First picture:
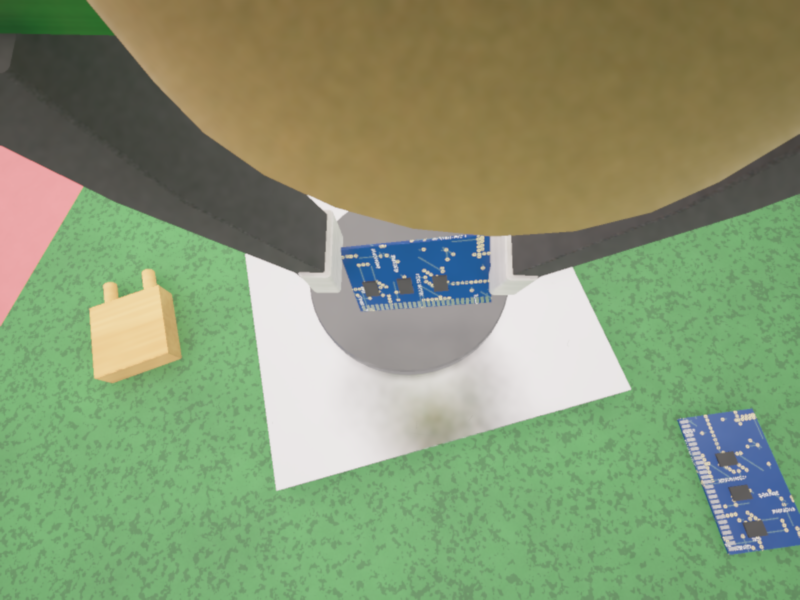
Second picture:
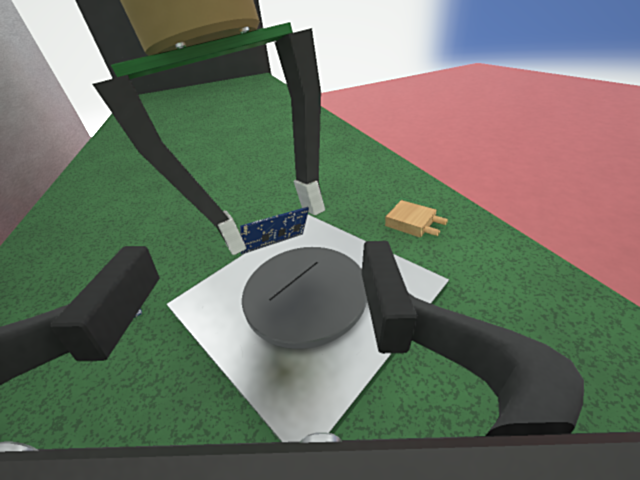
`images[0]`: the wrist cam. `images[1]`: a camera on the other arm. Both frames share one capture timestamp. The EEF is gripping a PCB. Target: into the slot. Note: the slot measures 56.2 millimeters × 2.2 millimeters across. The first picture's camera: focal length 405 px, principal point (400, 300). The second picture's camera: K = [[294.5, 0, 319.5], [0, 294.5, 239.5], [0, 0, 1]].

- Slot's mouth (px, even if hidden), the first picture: (413, 292)
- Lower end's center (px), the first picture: (424, 306)
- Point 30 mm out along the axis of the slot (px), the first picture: (411, 266)
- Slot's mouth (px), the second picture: (294, 279)
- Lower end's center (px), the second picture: (273, 243)
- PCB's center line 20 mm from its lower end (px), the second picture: (275, 228)
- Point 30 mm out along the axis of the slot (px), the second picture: (289, 253)
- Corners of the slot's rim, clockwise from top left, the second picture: (268, 299), (316, 261), (318, 262), (270, 300)
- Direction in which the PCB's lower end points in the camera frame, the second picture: [-0.20, 0.59, 0.78]
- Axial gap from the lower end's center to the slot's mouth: 3.05 cm
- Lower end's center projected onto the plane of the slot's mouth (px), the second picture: (279, 269)
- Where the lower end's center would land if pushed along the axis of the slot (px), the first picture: (424, 328)
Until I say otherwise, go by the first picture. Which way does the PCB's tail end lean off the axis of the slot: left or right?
Left
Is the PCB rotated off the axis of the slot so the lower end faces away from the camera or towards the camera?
Towards
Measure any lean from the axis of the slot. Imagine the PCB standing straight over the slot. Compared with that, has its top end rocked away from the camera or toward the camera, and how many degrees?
Away from the camera, 21 degrees.
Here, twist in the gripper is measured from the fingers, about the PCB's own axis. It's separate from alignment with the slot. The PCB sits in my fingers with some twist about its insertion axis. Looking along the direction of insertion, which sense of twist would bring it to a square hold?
Counterclockwise
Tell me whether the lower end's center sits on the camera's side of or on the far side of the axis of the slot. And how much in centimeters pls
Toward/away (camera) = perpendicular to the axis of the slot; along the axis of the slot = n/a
1.94 cm to the camera's side
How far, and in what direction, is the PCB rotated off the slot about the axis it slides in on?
16 degrees clockwise
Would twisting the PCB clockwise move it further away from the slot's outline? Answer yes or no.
Yes
